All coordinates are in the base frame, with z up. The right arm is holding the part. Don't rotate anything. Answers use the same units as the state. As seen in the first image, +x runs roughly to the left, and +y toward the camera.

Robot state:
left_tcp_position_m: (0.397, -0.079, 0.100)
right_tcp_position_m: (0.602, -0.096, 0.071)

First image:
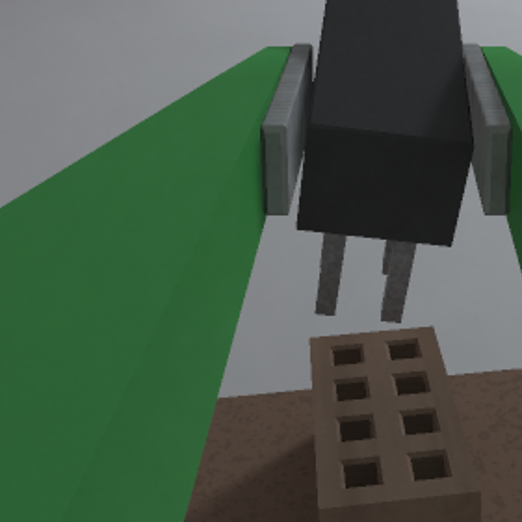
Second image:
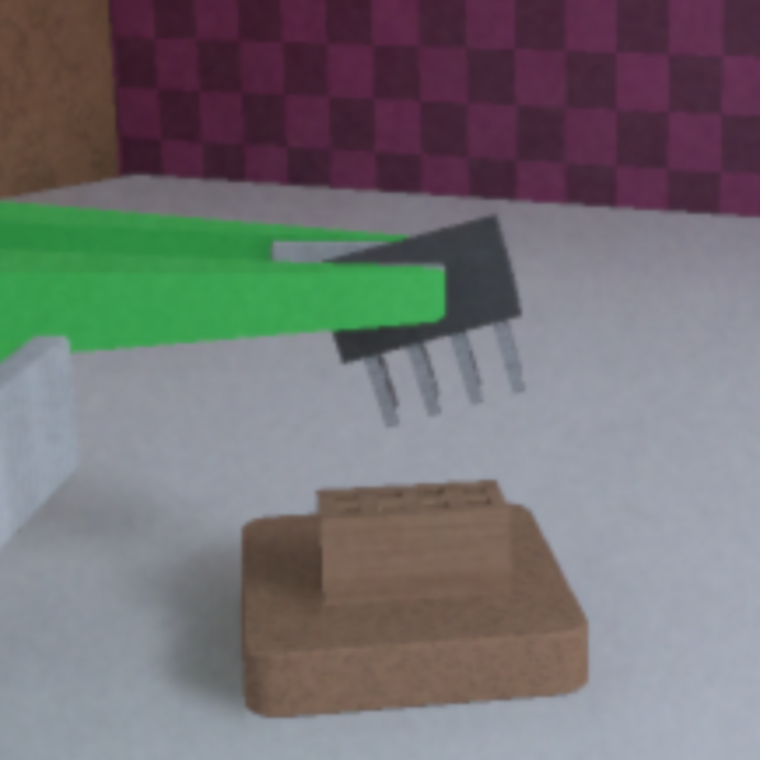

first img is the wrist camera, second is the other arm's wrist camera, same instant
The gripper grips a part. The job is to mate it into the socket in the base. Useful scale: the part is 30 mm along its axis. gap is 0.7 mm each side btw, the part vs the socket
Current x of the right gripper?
0.602
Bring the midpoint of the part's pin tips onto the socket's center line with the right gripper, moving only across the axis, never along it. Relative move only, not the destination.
(-0.001, 0.009, 0.000)
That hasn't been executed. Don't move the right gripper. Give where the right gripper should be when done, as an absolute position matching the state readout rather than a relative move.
(0.602, -0.096, 0.071)
